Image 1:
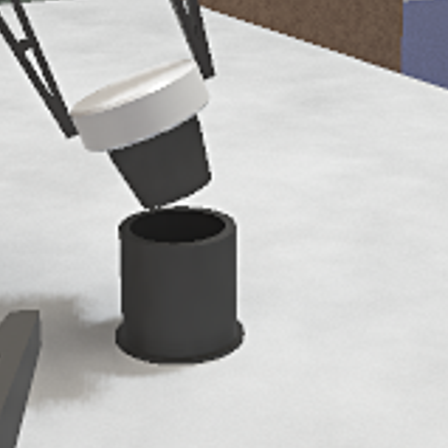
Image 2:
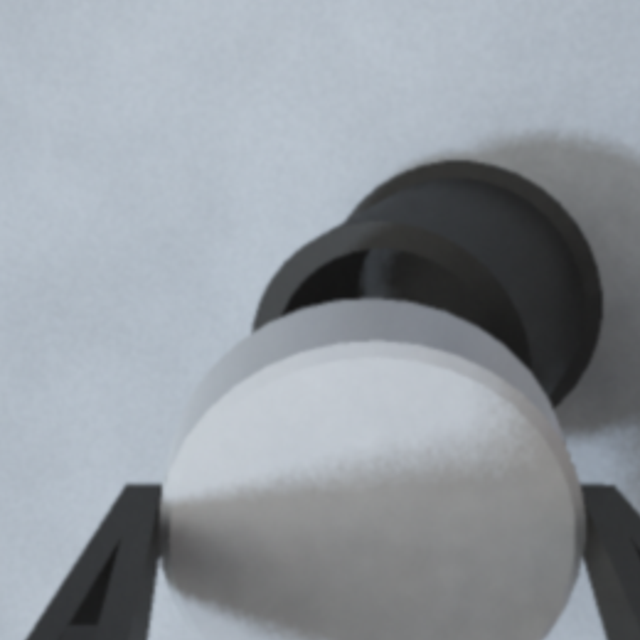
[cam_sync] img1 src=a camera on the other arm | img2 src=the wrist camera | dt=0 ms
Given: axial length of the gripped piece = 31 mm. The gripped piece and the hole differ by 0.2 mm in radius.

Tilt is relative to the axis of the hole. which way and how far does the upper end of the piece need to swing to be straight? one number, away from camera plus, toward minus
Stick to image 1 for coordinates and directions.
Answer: -3.5°

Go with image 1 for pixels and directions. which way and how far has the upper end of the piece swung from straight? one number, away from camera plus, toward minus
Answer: +3.5°

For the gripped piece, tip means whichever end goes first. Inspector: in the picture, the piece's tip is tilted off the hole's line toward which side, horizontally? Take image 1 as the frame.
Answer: Right
